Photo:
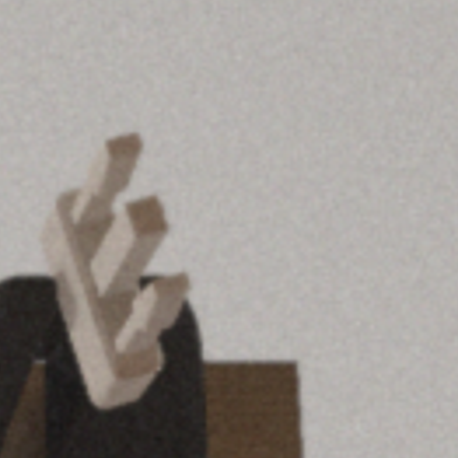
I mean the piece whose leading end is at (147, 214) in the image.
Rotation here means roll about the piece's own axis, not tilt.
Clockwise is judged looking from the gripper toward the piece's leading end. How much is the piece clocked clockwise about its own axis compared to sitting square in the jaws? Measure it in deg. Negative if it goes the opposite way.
16
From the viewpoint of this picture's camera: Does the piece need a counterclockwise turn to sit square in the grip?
no
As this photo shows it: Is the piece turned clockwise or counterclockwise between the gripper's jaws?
counterclockwise
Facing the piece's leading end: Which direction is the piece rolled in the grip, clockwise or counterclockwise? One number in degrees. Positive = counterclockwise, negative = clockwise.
16
